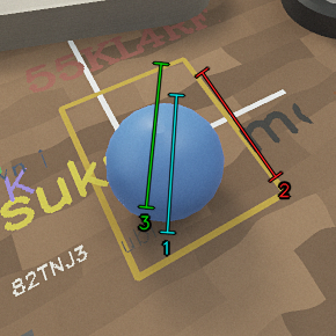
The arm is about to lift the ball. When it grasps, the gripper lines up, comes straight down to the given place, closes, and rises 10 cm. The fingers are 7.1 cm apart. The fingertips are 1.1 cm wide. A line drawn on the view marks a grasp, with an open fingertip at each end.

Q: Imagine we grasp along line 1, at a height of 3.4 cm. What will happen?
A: It's held firmly, and lifts cleanly.
